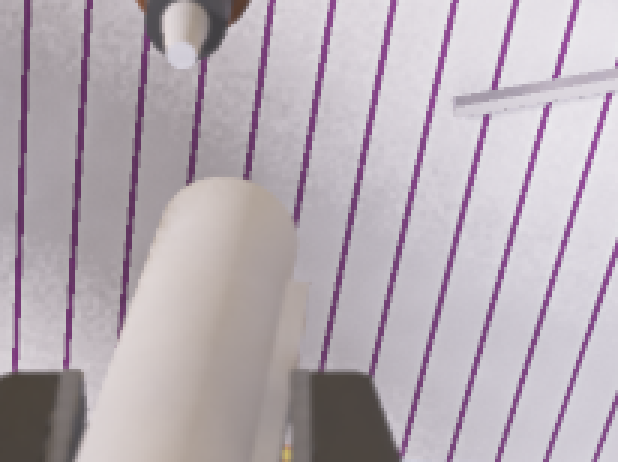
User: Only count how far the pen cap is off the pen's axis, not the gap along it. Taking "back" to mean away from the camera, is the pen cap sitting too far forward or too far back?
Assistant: too far back
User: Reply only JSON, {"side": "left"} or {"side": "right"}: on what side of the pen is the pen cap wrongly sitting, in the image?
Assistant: {"side": "right"}
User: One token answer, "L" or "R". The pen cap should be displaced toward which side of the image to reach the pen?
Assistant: L
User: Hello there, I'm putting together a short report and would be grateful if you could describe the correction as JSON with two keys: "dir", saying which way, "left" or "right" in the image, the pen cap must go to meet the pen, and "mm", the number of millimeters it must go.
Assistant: {"dir": "left", "mm": 8}
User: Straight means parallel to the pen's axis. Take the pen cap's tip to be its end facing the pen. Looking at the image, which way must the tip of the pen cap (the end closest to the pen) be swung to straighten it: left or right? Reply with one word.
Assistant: left
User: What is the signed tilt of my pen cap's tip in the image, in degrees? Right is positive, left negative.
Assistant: 5.9°
